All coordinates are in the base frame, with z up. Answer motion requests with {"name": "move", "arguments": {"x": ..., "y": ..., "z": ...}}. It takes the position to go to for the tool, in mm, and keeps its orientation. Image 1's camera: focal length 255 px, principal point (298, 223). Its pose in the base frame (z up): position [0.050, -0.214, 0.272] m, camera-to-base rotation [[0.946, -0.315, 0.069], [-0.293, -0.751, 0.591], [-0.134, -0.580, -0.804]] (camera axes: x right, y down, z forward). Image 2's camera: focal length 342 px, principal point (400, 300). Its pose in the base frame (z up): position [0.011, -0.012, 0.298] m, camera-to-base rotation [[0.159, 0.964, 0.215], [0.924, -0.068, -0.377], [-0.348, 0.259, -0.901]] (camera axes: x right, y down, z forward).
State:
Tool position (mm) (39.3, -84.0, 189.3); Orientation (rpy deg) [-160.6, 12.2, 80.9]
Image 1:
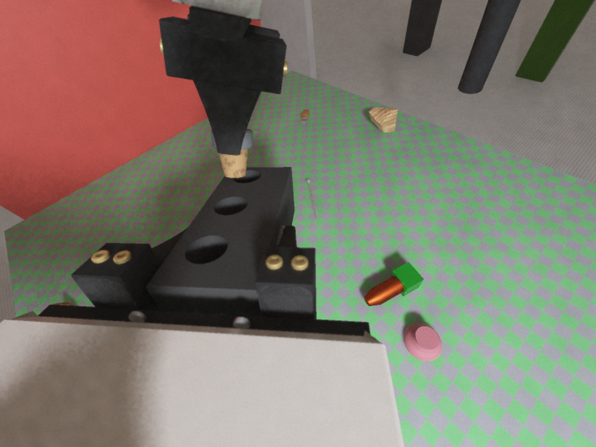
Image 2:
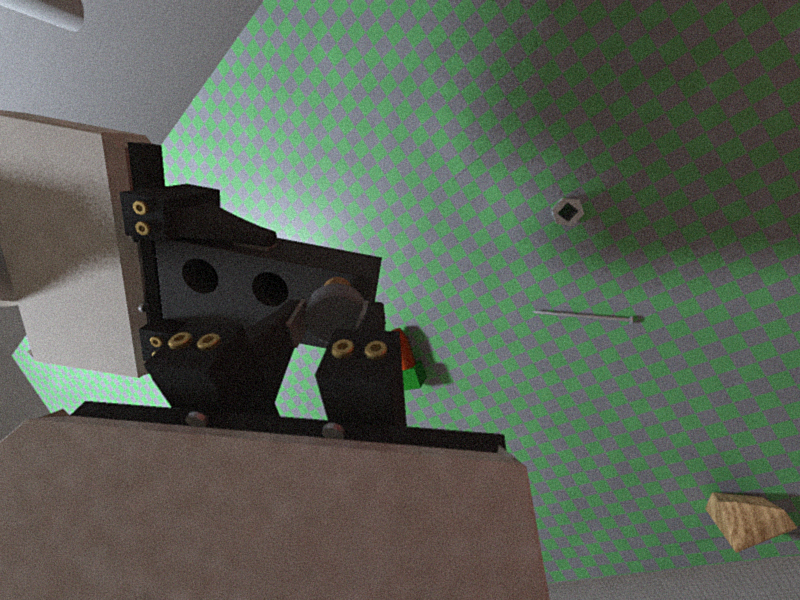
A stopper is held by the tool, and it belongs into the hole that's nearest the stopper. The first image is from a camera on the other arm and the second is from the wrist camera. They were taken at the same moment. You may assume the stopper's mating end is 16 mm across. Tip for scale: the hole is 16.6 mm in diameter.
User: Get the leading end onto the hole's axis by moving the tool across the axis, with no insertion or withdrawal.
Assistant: {"name": "move", "arguments": {"x": 45.8, "y": -85.3, "z": 188.6}}
